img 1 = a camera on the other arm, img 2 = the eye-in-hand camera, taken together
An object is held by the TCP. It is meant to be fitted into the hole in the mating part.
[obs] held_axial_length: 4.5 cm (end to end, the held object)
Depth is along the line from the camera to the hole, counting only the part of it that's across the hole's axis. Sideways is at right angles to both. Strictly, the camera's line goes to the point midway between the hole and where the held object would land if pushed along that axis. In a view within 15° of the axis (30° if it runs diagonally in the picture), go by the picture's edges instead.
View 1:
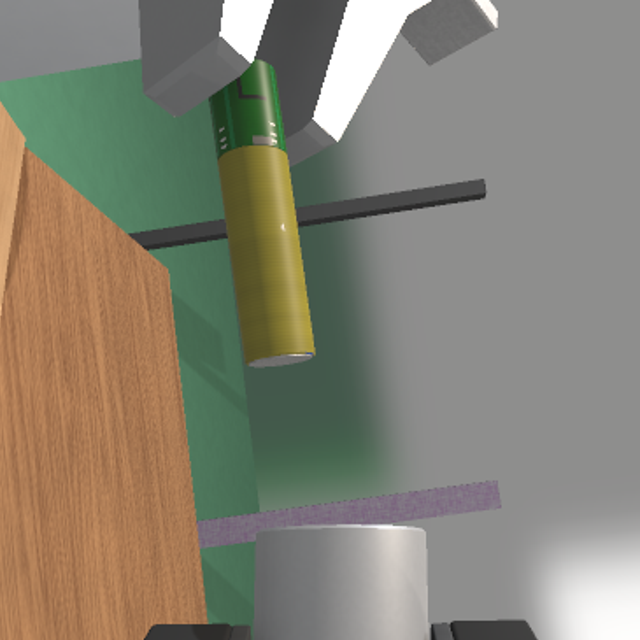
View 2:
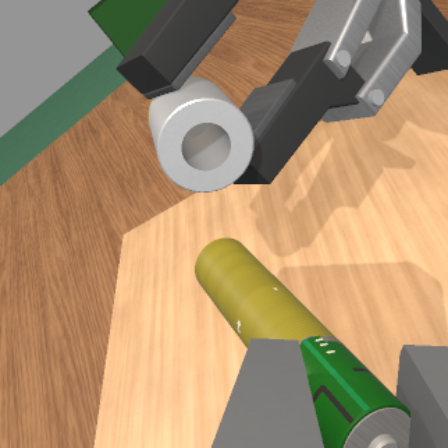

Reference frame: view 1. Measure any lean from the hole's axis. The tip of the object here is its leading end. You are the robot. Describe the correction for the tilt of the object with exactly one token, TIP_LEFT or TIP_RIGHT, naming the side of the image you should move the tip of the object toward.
TIP_LEFT
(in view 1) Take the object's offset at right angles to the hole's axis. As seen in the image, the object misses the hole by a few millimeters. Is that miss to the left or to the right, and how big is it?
To the left, 9 mm
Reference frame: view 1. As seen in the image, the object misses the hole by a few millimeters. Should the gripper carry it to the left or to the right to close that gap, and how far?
To the right, 9 mm
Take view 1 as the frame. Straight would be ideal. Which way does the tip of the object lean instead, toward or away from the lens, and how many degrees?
Away from the lens, 9°
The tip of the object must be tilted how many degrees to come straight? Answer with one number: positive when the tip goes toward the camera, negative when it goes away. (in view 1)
+9°
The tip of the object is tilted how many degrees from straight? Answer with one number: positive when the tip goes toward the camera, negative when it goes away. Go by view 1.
-9°
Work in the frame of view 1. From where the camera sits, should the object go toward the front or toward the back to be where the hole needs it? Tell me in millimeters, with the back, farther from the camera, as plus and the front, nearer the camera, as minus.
-11 mm
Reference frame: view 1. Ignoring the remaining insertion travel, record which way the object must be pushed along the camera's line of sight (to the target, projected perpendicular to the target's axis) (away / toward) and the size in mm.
Toward, 11 mm
